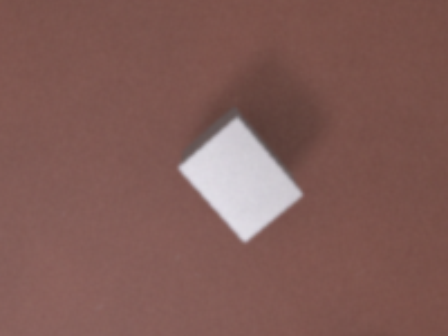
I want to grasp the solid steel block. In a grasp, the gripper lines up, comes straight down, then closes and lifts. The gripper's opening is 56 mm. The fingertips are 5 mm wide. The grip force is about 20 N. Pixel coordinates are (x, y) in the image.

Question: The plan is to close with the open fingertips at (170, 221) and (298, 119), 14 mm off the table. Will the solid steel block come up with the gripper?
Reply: Yes
